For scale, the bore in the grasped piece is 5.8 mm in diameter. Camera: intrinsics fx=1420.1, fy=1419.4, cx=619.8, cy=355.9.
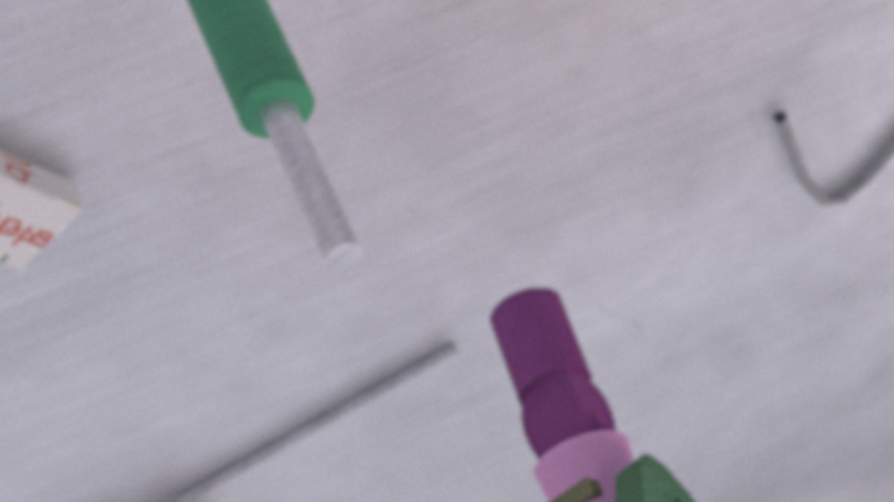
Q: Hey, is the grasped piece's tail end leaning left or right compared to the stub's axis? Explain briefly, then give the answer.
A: Leading end at (524, 308)
30 mm back along its center line: (593, 487)
If it were straight, that would be at (613, 475)
The difference has a component of 23.3 px left
At about 7.49 px/mm, that's 23.3 / 7.49 = 3.1 mm
Its tail end leans asin(3.1 / 30) = 6° that way, so its leading end points right
Answer: Left
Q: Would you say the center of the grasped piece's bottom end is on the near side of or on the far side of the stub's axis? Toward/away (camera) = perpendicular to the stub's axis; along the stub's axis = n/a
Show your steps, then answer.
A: Leading end at (524, 308), stub at (344, 256)
Gap along the axis ≈ 10.8 mm
Pushed straight on, it lands at (496, 254)
Its miss has a component of 63.6 px to the far side
Scale that way ≈ 4.25 px/mm
Offset = 63.6 / 4.25 = 15.0 mm
Answer: Far side
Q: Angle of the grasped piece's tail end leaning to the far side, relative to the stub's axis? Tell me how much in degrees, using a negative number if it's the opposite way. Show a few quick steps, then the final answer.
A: Leading end at (524, 308)
30 mm back along its center line: (593, 487)
If it were straight, that would be at (613, 475)
The difference has a component of 3.1 px to the far side
At about 3.26 px/mm, that's 3.1 / 3.26 = 1.0 mm
Its tail end leans asin(1.0 / 30) = 2° that way, so its leading end points to the near side
Answer: 2
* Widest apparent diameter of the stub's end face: 39 px
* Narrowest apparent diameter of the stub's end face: 24 px
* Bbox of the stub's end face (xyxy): [325, 243, 362, 270]
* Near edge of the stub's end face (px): (338, 246)
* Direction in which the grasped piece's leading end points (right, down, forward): [-0.34, -0.81, 0.47]
